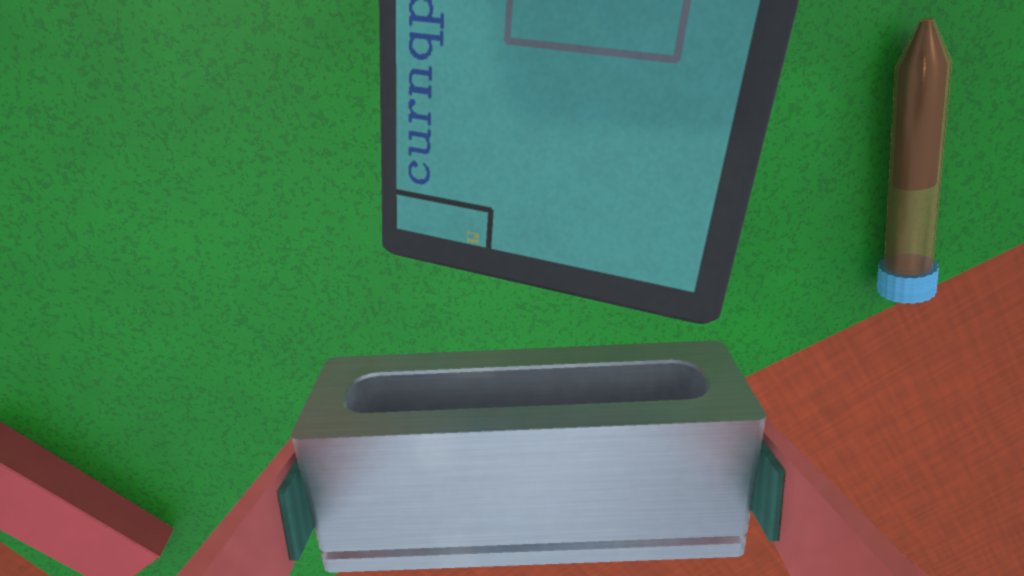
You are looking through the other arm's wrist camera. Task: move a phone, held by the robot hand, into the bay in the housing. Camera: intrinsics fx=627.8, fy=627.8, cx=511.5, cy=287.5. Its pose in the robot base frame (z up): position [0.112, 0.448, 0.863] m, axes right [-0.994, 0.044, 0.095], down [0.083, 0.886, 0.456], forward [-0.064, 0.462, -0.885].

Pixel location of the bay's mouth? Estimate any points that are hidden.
(525, 385)
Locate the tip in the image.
(540, 278)
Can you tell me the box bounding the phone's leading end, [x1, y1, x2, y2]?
[390, 243, 711, 320]
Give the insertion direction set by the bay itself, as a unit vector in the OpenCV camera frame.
[0.05, 0.90, 0.44]
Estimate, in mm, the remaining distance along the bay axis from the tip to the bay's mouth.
14.6 mm
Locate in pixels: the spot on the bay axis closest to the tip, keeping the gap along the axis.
(521, 300)
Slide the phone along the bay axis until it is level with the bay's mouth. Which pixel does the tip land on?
(542, 359)
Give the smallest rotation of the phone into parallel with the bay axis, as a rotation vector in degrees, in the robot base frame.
[1, 0, 7]
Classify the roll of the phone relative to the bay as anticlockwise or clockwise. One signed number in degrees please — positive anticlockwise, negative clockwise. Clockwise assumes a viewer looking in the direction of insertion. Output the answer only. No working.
-21
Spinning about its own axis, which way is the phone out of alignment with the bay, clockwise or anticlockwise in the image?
It's out clockwise.
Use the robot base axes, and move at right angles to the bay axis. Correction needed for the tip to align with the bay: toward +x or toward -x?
+x
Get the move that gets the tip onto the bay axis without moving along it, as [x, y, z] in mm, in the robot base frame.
[3.7, -0.2, 6.8]
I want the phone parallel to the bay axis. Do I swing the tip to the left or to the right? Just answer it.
right
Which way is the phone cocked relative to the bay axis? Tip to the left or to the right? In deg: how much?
left, 7°
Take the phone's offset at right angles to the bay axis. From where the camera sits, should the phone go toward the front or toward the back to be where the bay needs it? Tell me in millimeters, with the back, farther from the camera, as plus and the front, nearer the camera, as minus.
-7.1 mm
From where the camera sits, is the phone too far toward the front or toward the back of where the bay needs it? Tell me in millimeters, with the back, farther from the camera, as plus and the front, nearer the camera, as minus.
+7.1 mm
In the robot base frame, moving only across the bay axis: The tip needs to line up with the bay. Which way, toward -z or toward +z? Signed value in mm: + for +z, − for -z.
6.8
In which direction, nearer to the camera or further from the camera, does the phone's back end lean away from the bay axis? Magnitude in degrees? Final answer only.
0°
